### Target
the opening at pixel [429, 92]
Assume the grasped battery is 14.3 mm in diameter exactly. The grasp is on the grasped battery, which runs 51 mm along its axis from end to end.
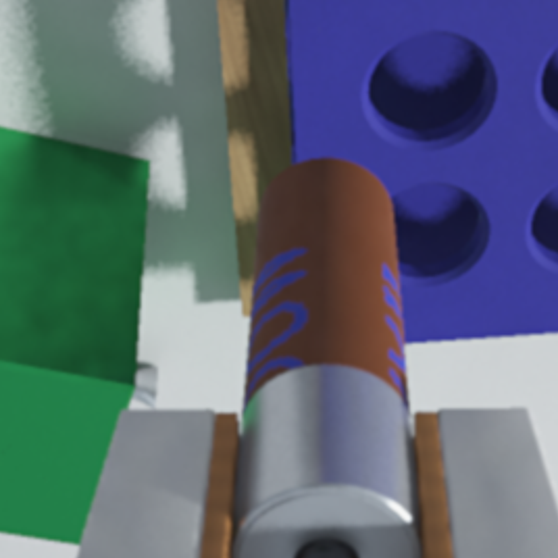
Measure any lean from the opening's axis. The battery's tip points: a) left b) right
b

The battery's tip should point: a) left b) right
a

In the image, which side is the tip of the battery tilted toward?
Right

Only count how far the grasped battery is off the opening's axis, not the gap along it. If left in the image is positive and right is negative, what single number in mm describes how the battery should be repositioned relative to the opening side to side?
-14 mm

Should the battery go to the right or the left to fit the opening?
It should go to the right.

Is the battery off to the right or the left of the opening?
It's off to the left.

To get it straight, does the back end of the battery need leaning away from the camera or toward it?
Away from the camera
